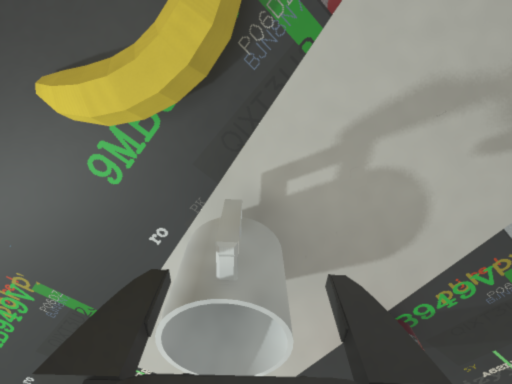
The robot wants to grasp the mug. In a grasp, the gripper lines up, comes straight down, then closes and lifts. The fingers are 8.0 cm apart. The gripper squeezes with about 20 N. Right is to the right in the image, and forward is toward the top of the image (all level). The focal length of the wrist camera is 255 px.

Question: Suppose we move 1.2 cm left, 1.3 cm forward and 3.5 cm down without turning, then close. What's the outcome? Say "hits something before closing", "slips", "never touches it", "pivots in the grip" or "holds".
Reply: holds

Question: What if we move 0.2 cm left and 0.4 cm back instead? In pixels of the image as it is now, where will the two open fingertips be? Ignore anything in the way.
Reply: (168, 281) and (322, 285)
